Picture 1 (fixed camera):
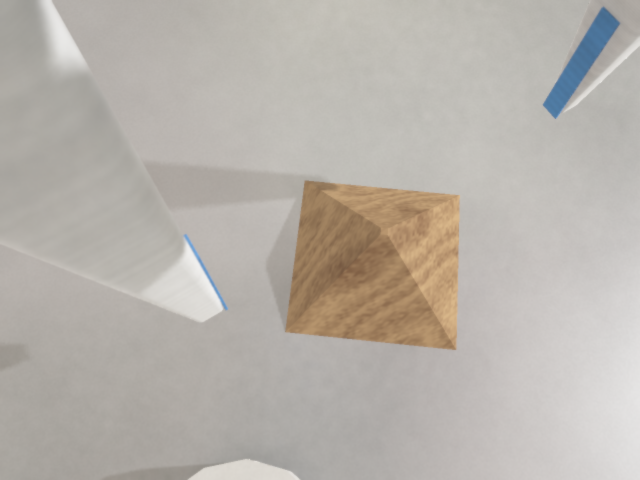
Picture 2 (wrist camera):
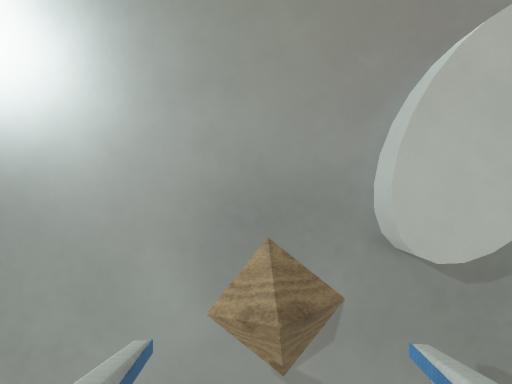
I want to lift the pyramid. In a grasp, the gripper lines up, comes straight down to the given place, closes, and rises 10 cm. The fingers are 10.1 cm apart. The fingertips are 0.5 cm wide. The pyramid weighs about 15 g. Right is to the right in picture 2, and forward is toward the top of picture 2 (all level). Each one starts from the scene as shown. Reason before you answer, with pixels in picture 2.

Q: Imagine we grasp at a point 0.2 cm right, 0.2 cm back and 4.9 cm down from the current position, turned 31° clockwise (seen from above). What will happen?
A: Open fingertips: [199, 258] and [355, 355]
Their height above the table: -0.2 cm
Way in: a finger hits the table at [359, 353].
Answer: A finger hits the table on the way in.

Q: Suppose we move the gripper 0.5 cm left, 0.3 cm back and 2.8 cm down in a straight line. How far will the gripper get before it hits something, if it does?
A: Path of the gripper's tip: [280, 347] to [266, 325]
Height above the table: 4.7 cm to 1.8 cm
Nothing is in the way.
Answer: All the way

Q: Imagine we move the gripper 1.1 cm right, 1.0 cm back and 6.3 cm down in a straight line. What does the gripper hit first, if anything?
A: Path of the gripper's tip: [280, 347] to [290, 312]
Height above the table: 4.7 cm to -1.7 cm
After 4.9 cm, a finger hits the table at [382, 315].
Answer: The table
